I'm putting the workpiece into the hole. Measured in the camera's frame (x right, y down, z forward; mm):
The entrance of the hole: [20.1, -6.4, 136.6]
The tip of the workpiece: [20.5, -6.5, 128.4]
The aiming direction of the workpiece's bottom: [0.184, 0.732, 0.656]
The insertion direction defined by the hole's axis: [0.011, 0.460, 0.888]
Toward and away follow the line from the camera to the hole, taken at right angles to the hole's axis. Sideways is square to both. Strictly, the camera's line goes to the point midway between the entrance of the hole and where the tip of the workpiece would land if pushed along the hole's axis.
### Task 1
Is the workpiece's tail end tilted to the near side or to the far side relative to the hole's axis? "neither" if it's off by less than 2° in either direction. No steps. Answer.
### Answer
far side
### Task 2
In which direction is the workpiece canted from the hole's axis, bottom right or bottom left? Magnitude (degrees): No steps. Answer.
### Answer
right, 15°
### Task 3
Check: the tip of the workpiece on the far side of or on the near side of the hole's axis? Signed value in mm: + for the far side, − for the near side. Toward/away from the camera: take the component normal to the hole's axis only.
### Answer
-3.5
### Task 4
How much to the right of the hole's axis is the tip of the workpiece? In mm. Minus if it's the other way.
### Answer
1.5
